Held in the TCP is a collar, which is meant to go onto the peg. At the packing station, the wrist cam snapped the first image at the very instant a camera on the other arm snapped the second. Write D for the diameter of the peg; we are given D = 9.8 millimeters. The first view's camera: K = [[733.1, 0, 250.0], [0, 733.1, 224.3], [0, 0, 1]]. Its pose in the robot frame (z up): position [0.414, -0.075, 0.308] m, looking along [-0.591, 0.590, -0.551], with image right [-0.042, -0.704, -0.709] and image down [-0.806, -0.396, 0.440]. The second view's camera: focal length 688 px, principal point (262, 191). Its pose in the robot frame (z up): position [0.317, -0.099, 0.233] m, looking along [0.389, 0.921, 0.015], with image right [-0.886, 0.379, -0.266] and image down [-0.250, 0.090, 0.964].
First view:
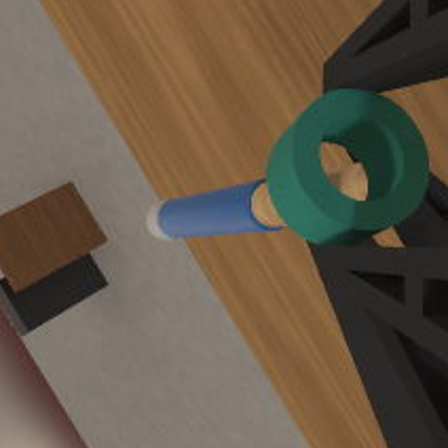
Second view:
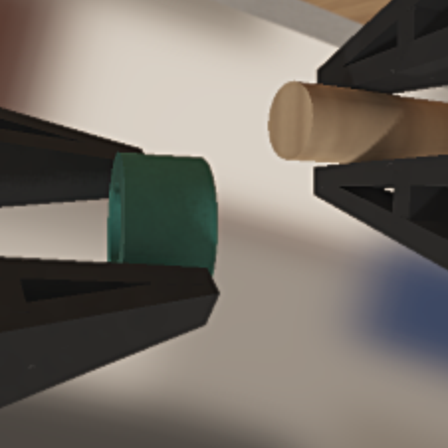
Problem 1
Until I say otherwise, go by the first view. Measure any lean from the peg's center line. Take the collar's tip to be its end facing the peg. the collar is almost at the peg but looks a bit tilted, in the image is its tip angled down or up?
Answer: its tip is angled down.
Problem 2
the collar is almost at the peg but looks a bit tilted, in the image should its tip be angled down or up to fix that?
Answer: its tip should be angled up.
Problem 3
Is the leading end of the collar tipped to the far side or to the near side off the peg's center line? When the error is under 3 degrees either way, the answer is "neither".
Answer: far side
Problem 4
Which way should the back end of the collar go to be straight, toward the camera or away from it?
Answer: Away from the camera, by 6°.
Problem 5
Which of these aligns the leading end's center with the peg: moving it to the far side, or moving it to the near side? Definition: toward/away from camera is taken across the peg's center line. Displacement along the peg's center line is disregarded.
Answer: far side
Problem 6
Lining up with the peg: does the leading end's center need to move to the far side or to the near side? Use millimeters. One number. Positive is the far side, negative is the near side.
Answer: 16.7
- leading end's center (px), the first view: (330, 181)
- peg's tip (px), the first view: (399, 185)
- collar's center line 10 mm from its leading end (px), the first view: (360, 159)
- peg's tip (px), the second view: (289, 120)
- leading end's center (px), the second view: (199, 229)
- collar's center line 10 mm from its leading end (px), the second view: (121, 228)
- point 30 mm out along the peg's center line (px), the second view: (41, 95)
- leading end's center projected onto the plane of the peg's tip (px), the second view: (246, 229)
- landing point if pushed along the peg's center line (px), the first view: (305, 186)
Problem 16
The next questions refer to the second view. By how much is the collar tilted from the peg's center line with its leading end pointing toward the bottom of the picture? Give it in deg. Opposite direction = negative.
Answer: 0
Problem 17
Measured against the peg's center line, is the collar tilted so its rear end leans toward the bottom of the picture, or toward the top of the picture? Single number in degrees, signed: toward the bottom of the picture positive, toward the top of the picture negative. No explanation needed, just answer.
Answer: 0
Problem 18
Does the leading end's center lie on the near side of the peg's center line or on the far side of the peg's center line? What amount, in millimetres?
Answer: far side, 8.9 mm
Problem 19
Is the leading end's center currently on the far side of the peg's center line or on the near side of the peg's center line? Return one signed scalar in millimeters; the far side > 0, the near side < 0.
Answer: 8.9
